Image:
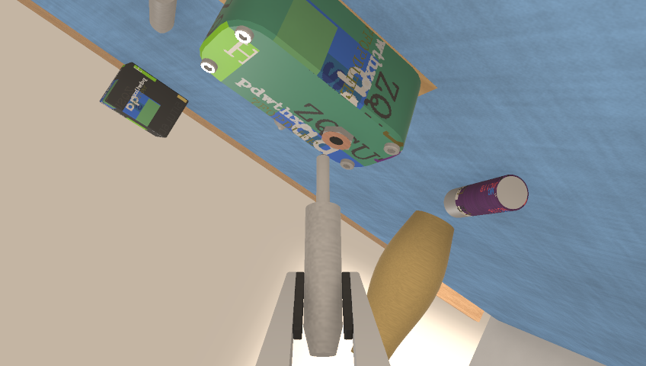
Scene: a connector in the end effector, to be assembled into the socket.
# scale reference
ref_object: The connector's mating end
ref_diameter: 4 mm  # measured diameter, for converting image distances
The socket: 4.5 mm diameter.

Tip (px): (323, 156)
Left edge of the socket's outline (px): (329, 138)
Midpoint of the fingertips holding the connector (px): (322, 276)
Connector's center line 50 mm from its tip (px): (323, 319)
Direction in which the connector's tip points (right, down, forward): [0.00, -0.89, 0.46]
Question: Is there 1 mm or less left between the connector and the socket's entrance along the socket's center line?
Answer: No
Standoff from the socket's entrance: 5.5 mm
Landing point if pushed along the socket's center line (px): (328, 141)
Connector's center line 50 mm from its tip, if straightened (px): (266, 310)
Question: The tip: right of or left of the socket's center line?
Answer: Left
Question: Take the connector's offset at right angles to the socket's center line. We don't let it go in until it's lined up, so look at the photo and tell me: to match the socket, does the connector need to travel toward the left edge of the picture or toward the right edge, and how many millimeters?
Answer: Toward the right edge, 2.3 mm
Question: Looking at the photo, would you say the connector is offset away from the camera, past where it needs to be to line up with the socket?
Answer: Yes
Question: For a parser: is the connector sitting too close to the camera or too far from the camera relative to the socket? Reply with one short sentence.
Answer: It is too far from the camera.
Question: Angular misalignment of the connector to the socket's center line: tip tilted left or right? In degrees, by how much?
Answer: Left, 17 degrees
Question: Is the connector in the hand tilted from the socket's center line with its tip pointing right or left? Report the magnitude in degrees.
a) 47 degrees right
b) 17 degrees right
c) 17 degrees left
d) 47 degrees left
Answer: c
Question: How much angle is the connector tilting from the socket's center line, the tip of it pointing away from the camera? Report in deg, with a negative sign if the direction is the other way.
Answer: 3
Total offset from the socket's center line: 3.3 mm
